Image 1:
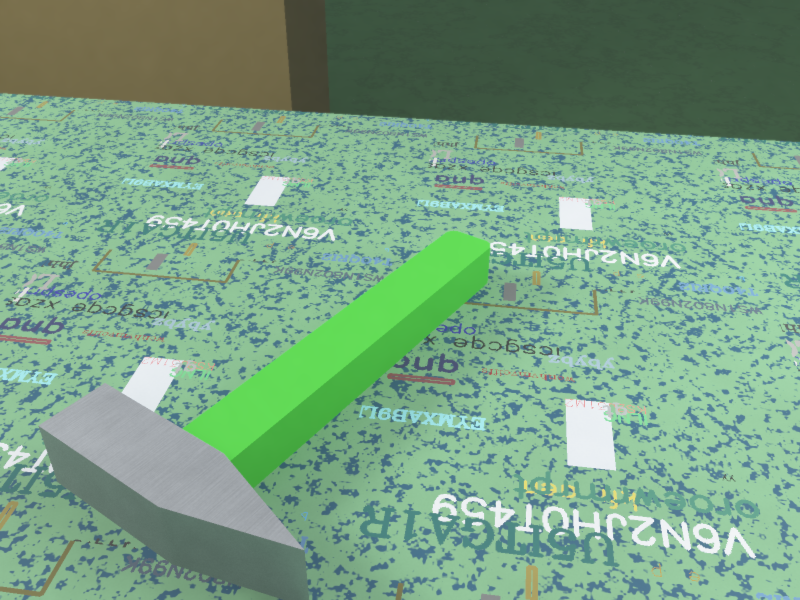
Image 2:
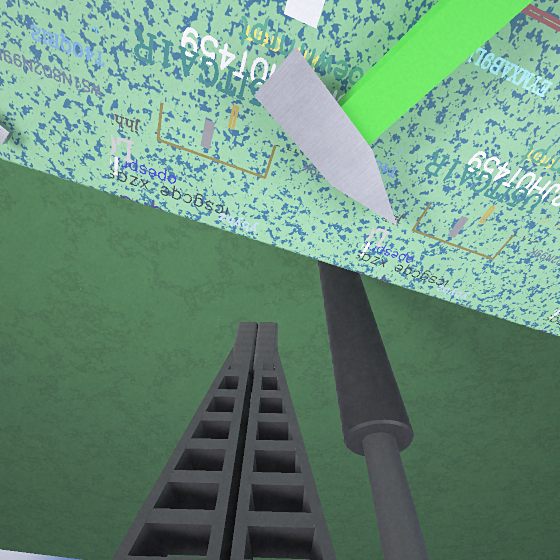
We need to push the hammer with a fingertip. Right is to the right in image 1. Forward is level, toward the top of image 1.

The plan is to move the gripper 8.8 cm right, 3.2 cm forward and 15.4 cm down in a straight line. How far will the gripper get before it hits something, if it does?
About 13.9 cm
